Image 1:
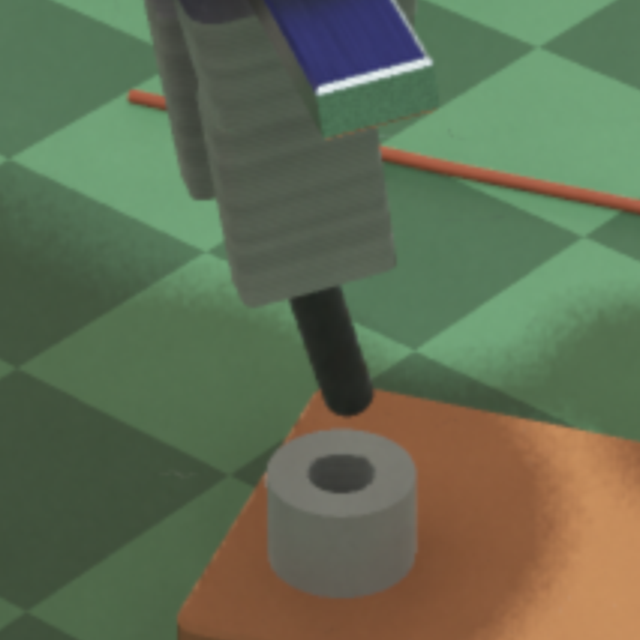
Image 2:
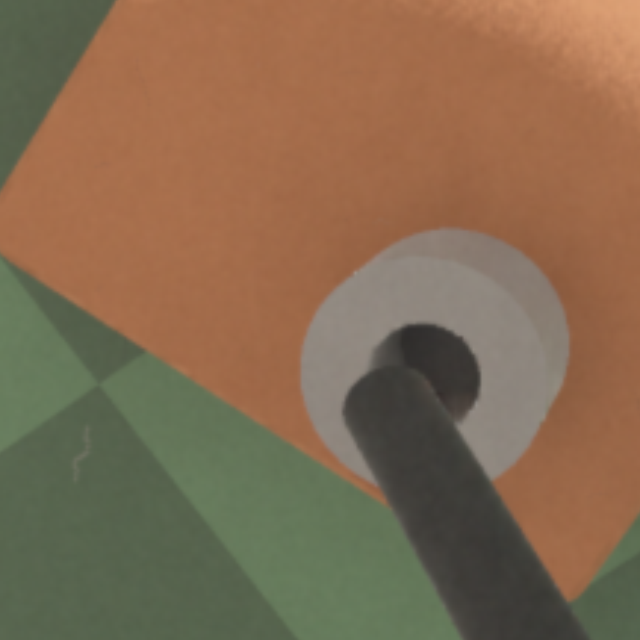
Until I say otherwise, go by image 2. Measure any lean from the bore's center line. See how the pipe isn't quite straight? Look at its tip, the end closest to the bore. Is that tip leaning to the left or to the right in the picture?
Left
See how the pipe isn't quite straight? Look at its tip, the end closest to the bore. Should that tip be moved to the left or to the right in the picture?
Right
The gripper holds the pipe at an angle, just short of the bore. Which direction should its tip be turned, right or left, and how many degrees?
Right, 27 degrees
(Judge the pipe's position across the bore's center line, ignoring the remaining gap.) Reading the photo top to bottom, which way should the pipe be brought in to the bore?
Toward the bottom
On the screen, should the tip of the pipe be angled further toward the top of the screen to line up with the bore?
No
